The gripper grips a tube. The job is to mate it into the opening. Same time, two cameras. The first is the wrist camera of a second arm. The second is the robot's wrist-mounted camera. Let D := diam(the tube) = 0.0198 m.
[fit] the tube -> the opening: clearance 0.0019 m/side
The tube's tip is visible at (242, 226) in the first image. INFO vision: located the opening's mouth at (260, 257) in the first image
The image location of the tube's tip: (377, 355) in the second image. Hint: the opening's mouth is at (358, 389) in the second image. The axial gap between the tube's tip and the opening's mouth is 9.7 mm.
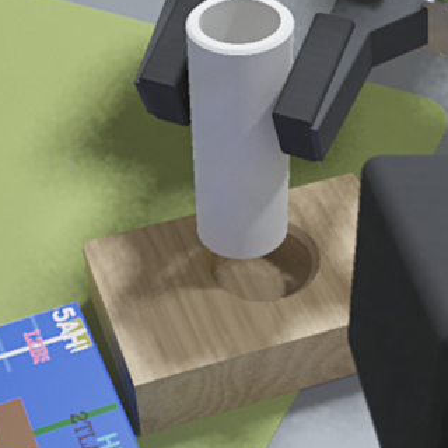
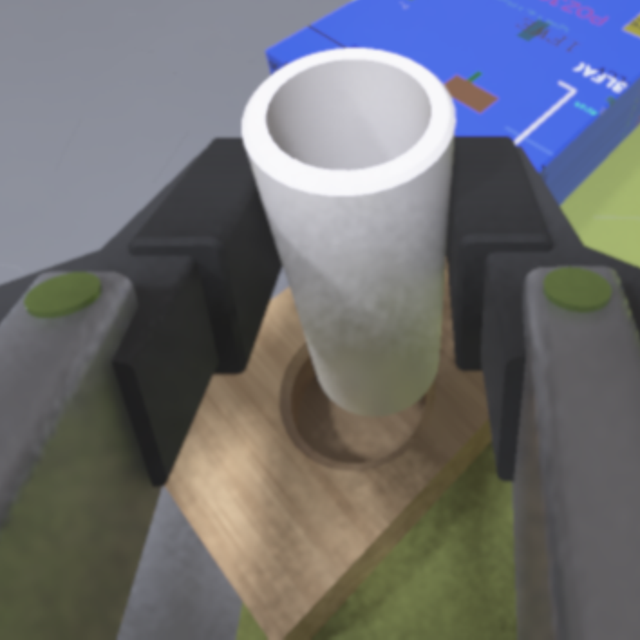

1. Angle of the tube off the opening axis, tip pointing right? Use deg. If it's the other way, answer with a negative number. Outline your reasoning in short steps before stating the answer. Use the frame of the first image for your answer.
Tip at (242, 226)
50 mm back along its center line: (239, 31)
If it were straight, that would be at (240, 33)
The difference has a component of 1.2 px left
At about 5.4 px/mm, that's 1.2 / 5.4 = 0.2 mm
Its top leans asin(0.2 / 50) = 0° that way
Final answer: 0
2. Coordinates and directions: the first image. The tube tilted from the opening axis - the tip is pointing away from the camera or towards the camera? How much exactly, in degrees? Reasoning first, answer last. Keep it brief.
If it were straight, the tube would be seen about 46° from end-on
It's seen about 46° from end-on
Its top leans 46 - 46 = 0°
Final answer: 0°
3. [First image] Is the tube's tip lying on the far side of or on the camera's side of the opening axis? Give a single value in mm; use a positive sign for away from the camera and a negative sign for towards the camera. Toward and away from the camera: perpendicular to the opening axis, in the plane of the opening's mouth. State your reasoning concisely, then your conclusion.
The first image: tip at (242, 226), opening at (260, 257)
The second image: tip at (377, 355), opening at (358, 389)
Let g be the gap along the axis, d the offset away from the first image's camera, and s the offset to the right in the first image
s ≈ -4.2 mm
In the first image it looks 6.8 mm out along the axis: 0.7 g + 0.72 d + 0.01 s = 6.8
In the second image it looks 4.3 mm out along the axis: 0.39 g - 0.91 d - 0.14 s = 4.3
Solving: g = 9.7 mm, d = 0.1 mm
Final answer: 0.1
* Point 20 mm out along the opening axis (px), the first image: (261, 192)
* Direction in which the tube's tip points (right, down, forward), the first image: [0.05, 0.69, 0.72]
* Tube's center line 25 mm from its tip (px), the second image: (367, 270)
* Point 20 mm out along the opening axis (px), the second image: (346, 334)
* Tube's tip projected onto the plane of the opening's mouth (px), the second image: (380, 380)
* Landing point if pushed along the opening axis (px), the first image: (242, 257)
